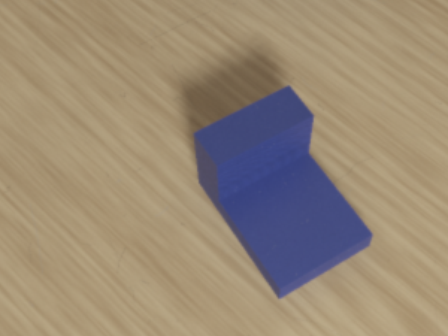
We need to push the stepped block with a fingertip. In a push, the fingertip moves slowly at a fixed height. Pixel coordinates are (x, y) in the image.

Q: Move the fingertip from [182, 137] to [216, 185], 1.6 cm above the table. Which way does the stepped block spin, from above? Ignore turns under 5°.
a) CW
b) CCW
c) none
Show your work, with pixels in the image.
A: In the image, it goes mostly down.
The center of mass is at [271, 181].
The push's line passes left of the center of mass.
Pushing down, left of the center of mass, turns it counterclockwise.
Answer: b
